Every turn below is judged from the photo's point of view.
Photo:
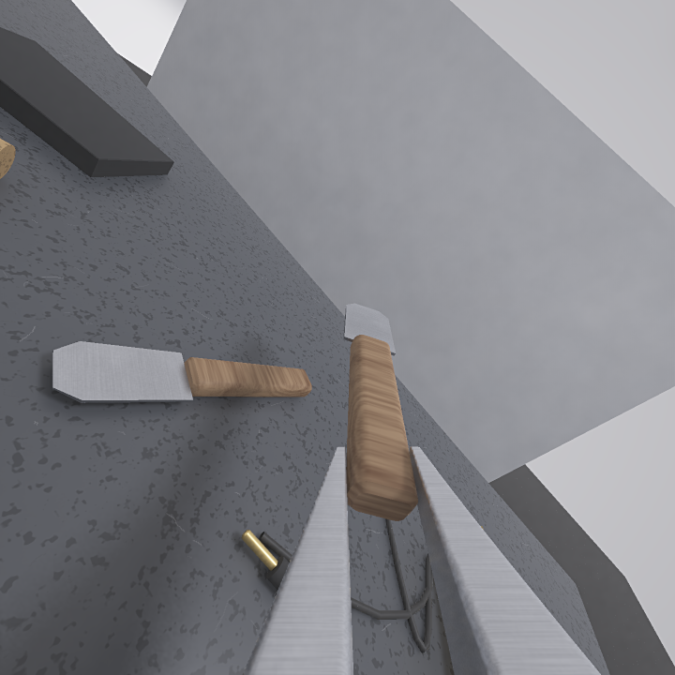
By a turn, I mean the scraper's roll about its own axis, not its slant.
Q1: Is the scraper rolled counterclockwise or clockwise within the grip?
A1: Clockwise
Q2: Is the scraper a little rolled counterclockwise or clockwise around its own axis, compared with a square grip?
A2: Clockwise
